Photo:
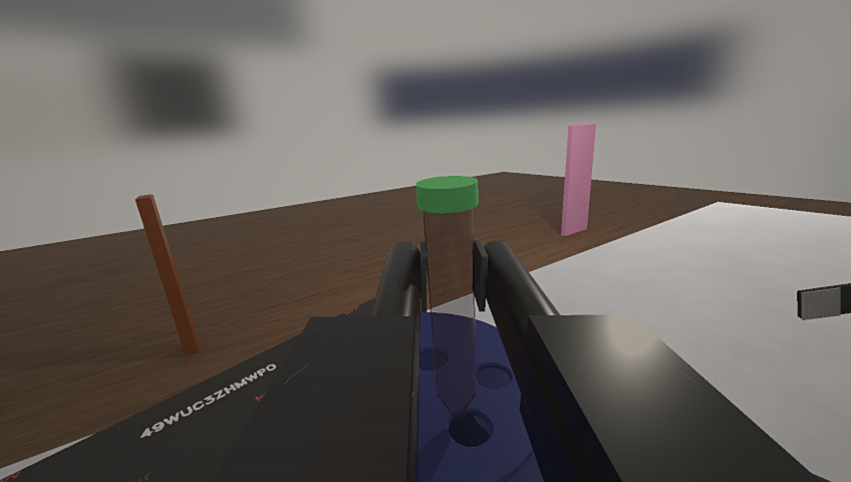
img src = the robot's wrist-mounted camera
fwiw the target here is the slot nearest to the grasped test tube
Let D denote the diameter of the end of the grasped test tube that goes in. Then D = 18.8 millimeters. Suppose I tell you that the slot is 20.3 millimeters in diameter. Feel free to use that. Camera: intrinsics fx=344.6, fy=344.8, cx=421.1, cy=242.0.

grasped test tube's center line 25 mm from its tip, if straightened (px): (455, 372)
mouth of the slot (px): (469, 426)
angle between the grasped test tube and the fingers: 87°
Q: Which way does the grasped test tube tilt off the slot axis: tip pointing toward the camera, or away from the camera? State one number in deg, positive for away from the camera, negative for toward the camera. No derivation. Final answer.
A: +3
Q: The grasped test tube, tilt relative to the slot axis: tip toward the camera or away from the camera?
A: away
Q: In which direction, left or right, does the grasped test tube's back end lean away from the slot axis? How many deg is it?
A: 0°
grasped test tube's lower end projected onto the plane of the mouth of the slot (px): (457, 420)
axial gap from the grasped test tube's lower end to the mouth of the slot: 3.1 mm
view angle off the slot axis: 44°
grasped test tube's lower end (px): (457, 415)
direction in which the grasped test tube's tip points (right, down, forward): [0.07, 0.93, 0.36]
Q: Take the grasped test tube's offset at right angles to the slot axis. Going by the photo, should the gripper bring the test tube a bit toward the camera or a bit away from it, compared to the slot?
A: A bit toward the camera, 3.4 mm.
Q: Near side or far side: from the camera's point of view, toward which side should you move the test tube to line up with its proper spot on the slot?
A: Near side
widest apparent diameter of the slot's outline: 43 px
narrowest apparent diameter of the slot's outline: 34 px
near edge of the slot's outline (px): (470, 445)
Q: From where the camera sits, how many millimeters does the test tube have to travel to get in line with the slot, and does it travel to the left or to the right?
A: 5.6 mm, to the right
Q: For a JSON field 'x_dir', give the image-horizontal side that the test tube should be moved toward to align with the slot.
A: right
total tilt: 3°
